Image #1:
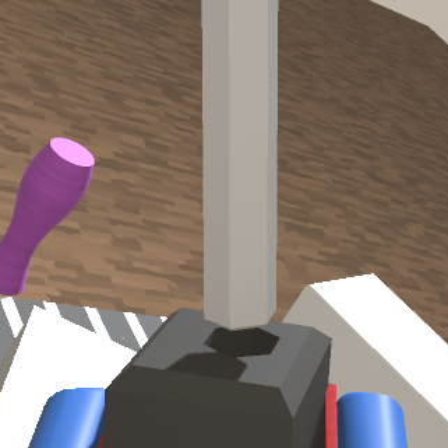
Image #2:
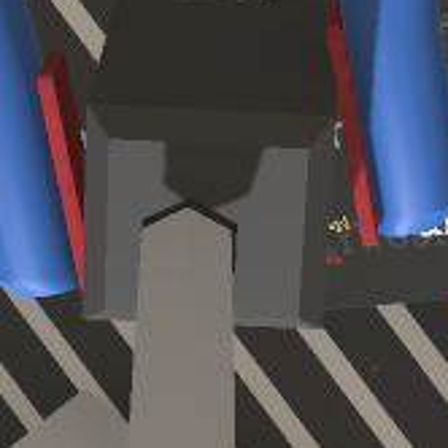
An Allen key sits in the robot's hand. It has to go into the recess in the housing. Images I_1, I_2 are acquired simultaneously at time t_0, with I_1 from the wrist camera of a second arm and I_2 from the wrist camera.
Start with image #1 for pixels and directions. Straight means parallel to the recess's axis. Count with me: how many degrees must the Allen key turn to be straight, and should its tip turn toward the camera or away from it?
2 degrees, away from the camera.
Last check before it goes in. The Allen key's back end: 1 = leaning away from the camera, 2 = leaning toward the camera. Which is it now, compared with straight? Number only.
1
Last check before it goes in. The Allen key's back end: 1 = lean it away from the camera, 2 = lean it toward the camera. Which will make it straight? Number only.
2
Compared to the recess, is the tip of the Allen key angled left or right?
Right.
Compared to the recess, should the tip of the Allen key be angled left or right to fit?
Left.
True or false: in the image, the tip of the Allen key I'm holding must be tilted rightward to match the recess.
False
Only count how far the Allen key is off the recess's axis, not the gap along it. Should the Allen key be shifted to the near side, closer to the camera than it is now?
No
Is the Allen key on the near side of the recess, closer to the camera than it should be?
Yes
